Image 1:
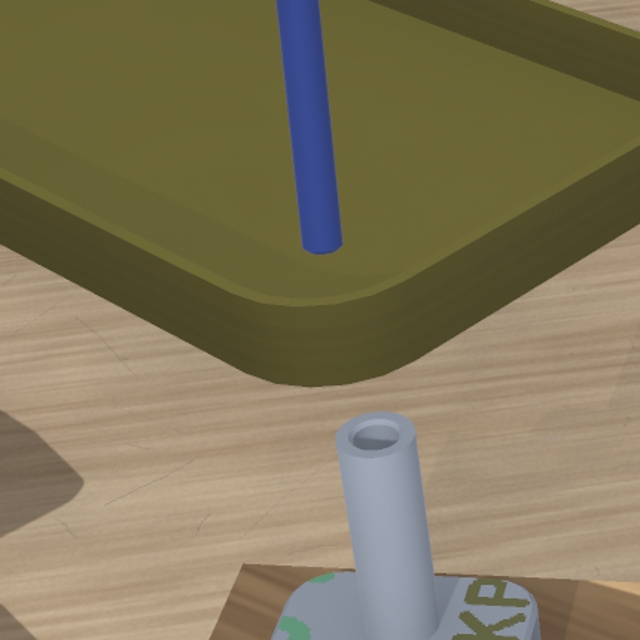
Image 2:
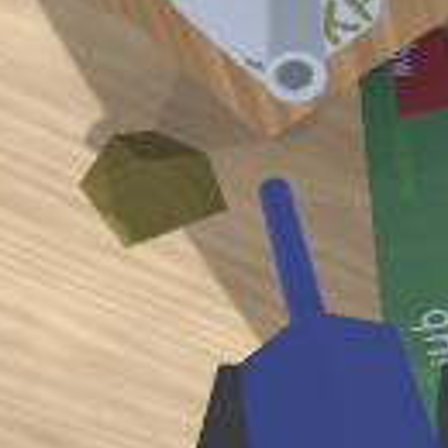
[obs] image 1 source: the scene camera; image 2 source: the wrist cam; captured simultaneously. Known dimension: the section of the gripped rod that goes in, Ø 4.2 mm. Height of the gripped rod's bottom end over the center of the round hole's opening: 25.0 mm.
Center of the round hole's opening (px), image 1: (375, 434)
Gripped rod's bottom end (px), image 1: (323, 249)
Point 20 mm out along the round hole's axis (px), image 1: (353, 279)
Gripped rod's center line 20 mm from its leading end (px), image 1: (303, 58)
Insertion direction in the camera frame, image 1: [0.03, 0.82, 0.57]
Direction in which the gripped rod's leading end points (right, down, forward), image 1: [0.03, 0.91, 0.41]
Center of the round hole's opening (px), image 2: (295, 76)
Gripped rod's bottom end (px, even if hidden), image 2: (274, 190)
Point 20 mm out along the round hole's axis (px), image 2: (297, 165)
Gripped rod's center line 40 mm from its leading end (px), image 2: (330, 403)
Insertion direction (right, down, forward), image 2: [-0.05, -0.73, 0.68]
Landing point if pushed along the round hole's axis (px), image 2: (273, 76)
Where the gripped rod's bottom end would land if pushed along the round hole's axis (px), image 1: (352, 445)
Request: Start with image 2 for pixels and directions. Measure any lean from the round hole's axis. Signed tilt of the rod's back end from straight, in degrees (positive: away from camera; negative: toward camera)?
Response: -7.9°
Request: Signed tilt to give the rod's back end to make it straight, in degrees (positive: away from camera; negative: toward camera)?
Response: +7.9°
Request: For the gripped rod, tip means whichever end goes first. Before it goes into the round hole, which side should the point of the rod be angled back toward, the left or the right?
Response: It should be angled back toward the right.
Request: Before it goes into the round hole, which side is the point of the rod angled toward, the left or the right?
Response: It's angled toward the left.
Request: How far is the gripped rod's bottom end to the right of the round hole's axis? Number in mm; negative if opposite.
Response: -3
